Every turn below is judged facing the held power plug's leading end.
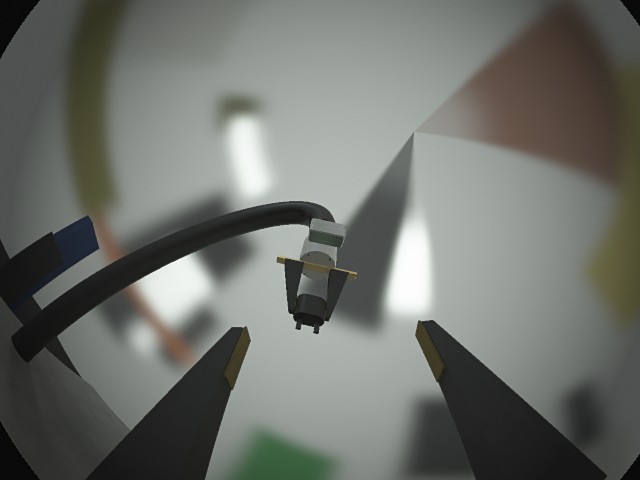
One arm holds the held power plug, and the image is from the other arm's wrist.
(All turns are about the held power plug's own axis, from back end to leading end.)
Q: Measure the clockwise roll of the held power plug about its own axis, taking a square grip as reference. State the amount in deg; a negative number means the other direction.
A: 3

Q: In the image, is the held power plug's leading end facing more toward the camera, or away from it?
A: toward
